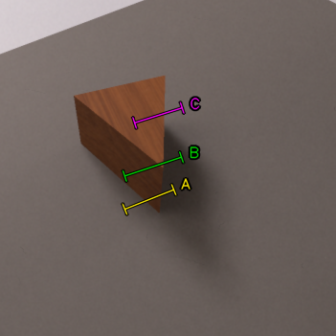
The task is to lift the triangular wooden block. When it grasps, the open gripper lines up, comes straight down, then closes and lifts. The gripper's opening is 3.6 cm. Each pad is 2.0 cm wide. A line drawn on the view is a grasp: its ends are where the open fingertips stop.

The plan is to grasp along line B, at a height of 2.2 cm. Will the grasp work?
Yes.
